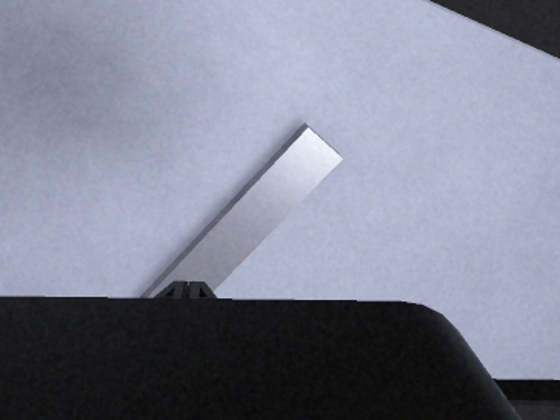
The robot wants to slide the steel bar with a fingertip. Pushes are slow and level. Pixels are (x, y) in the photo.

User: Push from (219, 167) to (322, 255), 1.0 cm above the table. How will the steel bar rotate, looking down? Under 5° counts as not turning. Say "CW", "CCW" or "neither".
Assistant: CW
